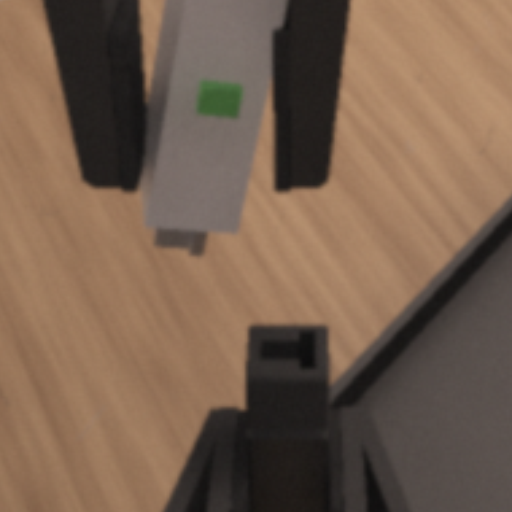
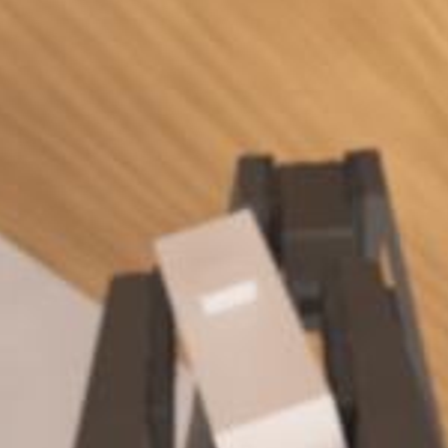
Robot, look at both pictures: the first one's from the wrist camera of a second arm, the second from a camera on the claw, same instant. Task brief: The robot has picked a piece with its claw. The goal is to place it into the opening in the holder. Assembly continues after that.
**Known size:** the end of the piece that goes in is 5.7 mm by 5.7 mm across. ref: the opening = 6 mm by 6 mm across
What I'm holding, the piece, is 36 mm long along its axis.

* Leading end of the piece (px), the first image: [176, 242]
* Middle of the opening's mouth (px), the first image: [287, 349]
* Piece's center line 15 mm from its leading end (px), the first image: [198, 129]
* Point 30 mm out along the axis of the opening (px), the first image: [285, 109]
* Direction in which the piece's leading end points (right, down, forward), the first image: [-0.20, 0.91, 0.37]
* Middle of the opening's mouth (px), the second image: [324, 306]
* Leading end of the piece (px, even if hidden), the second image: [205, 246]
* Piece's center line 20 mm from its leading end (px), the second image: [248, 361]
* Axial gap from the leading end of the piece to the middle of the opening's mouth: 4.1 mm
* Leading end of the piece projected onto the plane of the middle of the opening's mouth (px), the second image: [205, 222]
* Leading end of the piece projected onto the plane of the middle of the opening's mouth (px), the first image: [178, 270]
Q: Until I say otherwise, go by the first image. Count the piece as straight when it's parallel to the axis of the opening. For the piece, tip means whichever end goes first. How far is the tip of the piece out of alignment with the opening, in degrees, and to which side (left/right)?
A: 12.1 degrees, left
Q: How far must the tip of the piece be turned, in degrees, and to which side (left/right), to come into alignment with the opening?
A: 12.1 degrees, right
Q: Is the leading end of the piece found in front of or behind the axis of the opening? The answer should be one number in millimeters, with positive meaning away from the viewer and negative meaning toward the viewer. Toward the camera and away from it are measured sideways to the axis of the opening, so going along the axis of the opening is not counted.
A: +14.8
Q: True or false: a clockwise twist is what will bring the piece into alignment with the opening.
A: True
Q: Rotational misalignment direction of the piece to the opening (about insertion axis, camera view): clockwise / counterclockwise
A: counterclockwise
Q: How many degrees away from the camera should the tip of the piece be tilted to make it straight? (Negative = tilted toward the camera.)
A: 4.0°
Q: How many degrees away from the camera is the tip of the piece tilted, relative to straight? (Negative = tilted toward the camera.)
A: -4.0°
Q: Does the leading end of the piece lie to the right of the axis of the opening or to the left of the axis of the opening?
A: Left
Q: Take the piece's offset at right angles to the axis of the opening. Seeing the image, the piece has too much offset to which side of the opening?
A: The left
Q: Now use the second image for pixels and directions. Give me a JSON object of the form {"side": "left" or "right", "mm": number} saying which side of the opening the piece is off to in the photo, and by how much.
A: {"side": "left", "mm": 12.9}
